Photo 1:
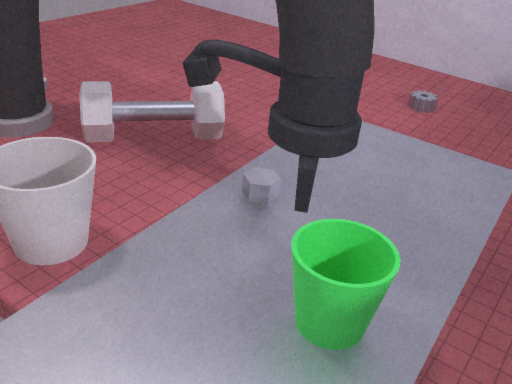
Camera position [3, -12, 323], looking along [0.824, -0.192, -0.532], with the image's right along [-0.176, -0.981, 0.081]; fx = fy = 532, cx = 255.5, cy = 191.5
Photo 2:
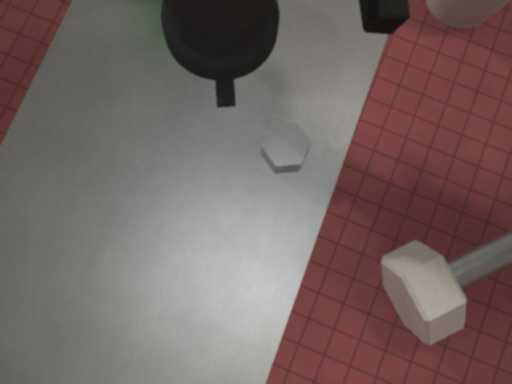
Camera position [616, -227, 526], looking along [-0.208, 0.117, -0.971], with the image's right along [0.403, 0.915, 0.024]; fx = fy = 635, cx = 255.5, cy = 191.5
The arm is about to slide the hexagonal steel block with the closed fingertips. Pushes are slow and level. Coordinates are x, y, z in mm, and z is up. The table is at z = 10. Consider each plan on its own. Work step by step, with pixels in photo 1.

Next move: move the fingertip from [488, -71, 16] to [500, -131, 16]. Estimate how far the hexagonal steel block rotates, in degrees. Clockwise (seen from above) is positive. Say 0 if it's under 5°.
Center of mass: [261, 185]
Path: [207, 188] to [260, 181]
Looking along the push, its line passes 16 mm left of the center of mass.
Pushing on the left turns it clockwise.
Answer: 45

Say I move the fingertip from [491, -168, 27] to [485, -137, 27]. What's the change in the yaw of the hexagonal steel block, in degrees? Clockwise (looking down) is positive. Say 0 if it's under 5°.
Center of mass: [261, 185]
Path: [294, 176] to [268, 179]
The line of the push goes through the center of mass.
That leaves almost no lever to turn it.
Answer: 0

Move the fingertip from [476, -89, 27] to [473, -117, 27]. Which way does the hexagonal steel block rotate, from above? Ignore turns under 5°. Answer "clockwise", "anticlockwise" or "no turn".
Center of mass: [261, 185]
Path: [226, 184] to [252, 185]
Looking along the push, its line passes 12 mm right of the center of mass.
Pushing on the right turns it counterclockwise.
Answer: anticlockwise

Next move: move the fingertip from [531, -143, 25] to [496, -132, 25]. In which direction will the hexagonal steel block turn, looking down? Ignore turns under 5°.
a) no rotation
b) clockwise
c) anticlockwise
Center of mass: [261, 185]
Path: [265, 160] to [262, 175]
Looking along the push, its line passes 1 mm right of the center of mass.
That leaves almost no lever to turn it.
Answer: a
